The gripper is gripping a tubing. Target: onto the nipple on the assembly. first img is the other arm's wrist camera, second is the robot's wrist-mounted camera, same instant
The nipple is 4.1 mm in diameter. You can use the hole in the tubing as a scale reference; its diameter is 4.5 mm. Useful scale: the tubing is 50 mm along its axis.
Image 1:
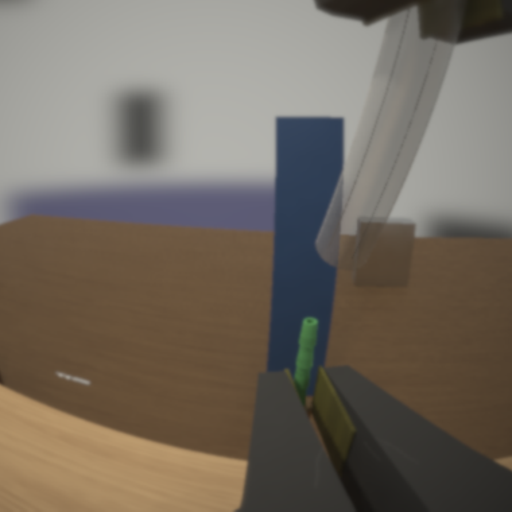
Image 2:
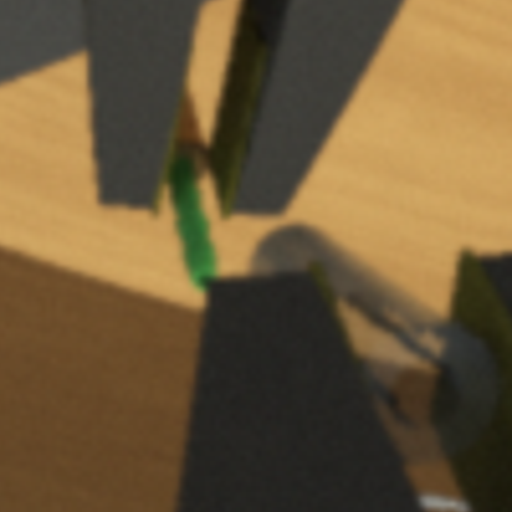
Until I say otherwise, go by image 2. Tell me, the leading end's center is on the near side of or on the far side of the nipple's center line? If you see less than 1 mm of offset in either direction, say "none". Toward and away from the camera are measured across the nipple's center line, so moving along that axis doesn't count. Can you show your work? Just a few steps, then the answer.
Image 2: leading end at (295, 268), nipple at (205, 280)
Image 1: leading end at (340, 251), nipple at (310, 321)
Let g be the gap along the axis, d the offset away from image 2's camera, and s the offset to the right in image 2
s ≈ 9.2 mm
In image 2 it looks 1.0 mm out along the axis: 0.6 g + 0.8 d - 0.04 s = 1.0
In image 1 it looks 11.8 mm out along the axis: 0.88 g + 0.35 d - 0.32 s = 11.8
Solving: g = 22.9 mm, d = -15.5 mm
Final answer: Near side
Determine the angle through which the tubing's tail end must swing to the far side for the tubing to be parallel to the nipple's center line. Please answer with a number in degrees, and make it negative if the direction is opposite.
26
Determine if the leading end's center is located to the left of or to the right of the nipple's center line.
Right
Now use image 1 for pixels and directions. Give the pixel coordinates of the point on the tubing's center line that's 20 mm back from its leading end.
(385, 144)
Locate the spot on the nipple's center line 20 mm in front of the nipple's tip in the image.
(319, 239)
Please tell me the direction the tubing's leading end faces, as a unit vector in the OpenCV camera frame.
[-0.12, 0.82, 0.56]
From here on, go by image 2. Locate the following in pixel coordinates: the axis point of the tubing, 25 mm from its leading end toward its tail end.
(345, 318)
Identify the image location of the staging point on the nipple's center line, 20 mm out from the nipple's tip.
(230, 389)
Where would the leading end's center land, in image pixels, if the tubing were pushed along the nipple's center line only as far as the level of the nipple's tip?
(255, 150)
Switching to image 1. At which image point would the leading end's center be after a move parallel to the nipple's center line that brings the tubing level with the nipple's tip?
(324, 366)
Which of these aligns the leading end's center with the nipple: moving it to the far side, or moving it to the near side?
Far side
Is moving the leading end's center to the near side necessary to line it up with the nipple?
No
